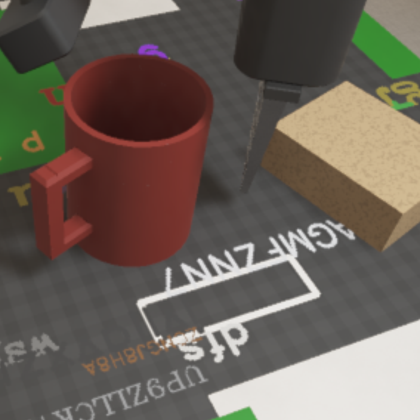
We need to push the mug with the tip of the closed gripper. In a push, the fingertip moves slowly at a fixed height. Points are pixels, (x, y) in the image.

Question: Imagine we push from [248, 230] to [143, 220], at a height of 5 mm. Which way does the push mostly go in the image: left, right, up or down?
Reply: left

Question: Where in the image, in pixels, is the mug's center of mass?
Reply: [124, 177]

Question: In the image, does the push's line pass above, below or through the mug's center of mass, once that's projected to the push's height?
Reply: Through it

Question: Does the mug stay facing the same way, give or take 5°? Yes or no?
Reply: Yes
